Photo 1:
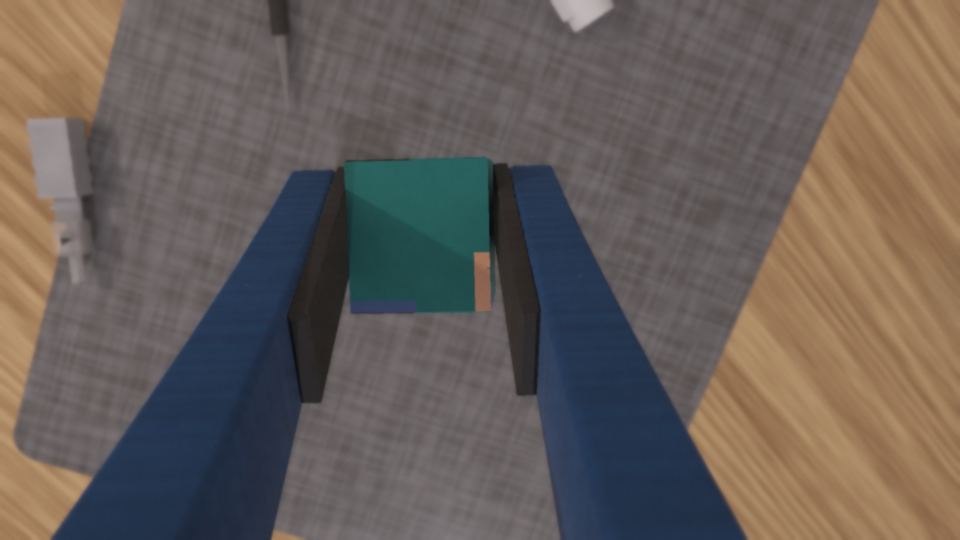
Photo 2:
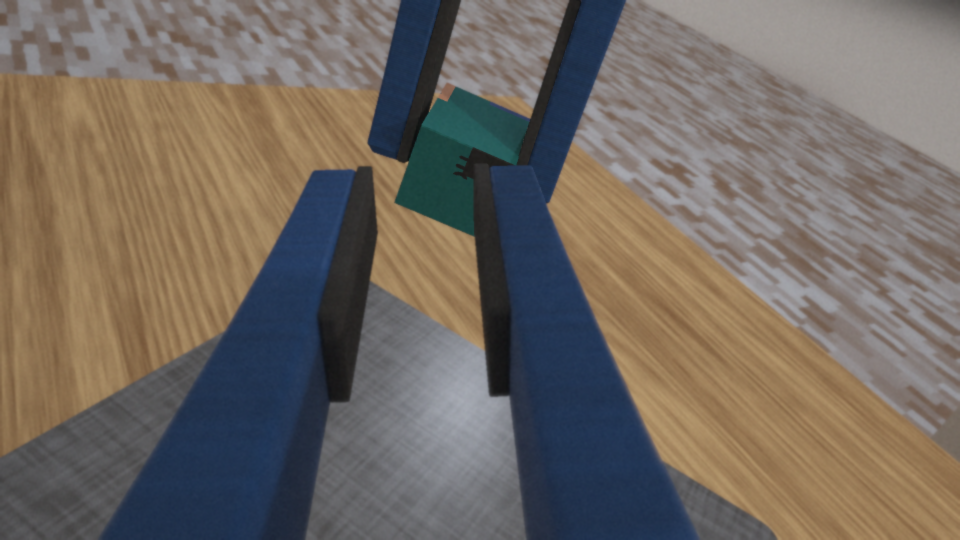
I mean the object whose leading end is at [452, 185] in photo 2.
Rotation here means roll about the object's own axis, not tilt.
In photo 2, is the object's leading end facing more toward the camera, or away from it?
toward
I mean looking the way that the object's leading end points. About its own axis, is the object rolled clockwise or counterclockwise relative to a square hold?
counterclockwise
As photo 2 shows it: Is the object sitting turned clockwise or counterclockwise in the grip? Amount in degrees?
clockwise, 6 degrees
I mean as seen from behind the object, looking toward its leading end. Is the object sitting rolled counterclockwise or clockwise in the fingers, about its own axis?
counterclockwise
